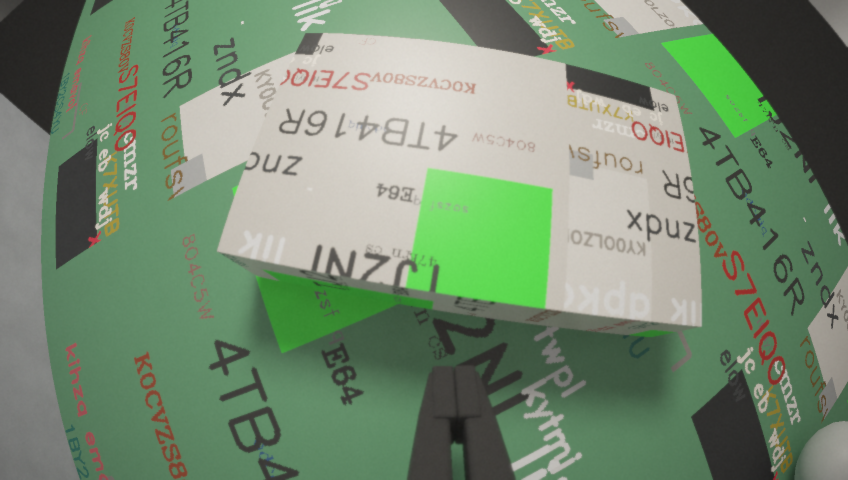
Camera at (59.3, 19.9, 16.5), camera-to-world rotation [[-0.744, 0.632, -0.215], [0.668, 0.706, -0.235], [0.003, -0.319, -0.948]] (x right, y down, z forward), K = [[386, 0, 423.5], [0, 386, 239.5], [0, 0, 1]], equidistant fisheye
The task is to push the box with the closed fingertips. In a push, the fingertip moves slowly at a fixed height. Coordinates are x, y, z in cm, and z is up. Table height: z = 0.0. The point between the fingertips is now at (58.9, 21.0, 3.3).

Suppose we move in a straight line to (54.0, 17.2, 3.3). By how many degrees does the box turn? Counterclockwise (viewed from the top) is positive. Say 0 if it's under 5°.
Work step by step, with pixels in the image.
The push goes from (452, 381) to (478, 212).
In the image, it goes mostly up.
The center of mass is at (481, 174). Projected to the push's height, it's at (486, 158).
The push's line passes through the center of mass.
Pushing up, through the center of mass, slides it with almost no turn.
Answer: 0

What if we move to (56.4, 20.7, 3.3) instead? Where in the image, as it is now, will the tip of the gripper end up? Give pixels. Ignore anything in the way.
(500, 326)
